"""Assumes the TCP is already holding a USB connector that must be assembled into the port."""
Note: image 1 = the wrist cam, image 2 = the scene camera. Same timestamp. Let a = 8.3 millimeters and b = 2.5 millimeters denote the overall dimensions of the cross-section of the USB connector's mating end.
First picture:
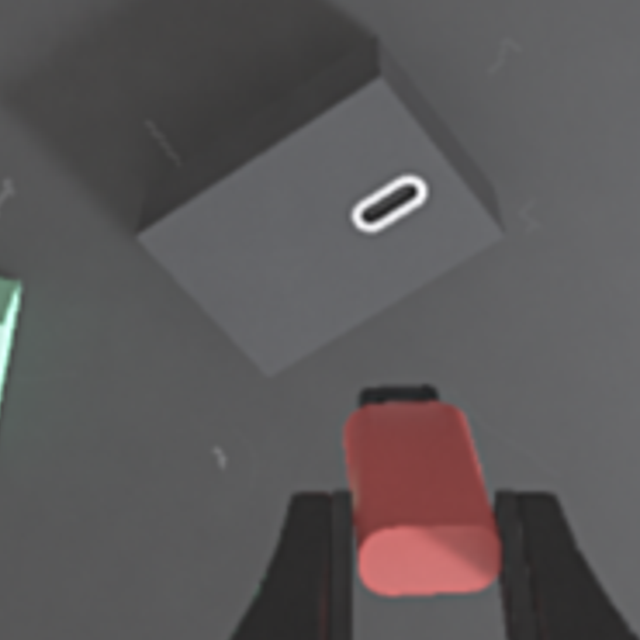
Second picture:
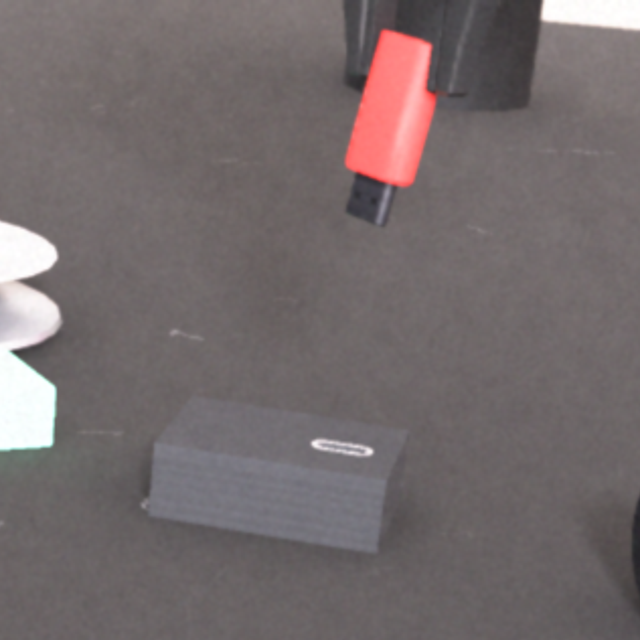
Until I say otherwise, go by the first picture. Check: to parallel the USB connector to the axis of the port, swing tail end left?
yes
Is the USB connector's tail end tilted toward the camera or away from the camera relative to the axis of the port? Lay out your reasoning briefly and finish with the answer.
Leading end at x=397, y=395
20 mm back along its center line: x=419, y=505
If it were straight, that would be at x=410, y=540
The difference has a component of 31.0 px toward the camera
At about 8.5 px/mm, that's 31.0 / 8.5 = 3.6 mm
Its tail end leans asin(3.6 / 20) = 10° that way, so its leading end points away from the camera
Final answer: toward
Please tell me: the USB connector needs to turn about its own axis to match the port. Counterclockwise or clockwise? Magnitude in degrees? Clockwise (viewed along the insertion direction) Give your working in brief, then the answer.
Across its leading end, its midline runs from x=358, y=397 to x=437, y=394
Matched to the port, that would run from x=365, y=417 to x=430, y=373
So it's rolled about 35° clockwise
Final answer: 35° counterclockwise
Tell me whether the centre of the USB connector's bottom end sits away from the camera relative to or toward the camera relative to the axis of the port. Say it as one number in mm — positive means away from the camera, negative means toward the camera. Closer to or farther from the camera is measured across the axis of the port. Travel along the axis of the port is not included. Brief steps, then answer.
The first picture: leading end at x=397, y=395, port at x=389, y=203
The second picture: leading end at x=365, y=219, port at x=342, y=447
Let g be the gap along the axis, d the offset away from the first picture's camera, and s the offset to the right in the first picture
s ≈ -1.0 mm
In the first picture it looks 19.5 mm out along the axis: 0.51 g + 0.86 d = 19.5
In the second picture it looks 36.0 mm out along the axis: 0.95 g - 0.25 d - 0.19 s = 36.0
Solving: g = 37.8 mm, d = 0.3 mm
Final answer: 0.3
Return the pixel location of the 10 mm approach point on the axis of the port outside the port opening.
x=393, y=246
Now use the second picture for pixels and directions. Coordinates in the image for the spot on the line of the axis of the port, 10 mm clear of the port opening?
x=349, y=389
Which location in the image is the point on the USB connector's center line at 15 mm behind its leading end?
x=391, y=124
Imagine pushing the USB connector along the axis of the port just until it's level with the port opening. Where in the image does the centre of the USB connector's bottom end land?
x=336, y=446
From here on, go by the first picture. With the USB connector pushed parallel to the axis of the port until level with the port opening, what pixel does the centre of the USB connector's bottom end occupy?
x=381, y=205
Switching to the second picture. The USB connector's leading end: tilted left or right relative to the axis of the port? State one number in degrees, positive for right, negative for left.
-9
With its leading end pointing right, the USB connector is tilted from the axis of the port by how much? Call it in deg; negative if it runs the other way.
-9
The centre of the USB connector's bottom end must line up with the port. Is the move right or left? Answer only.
right
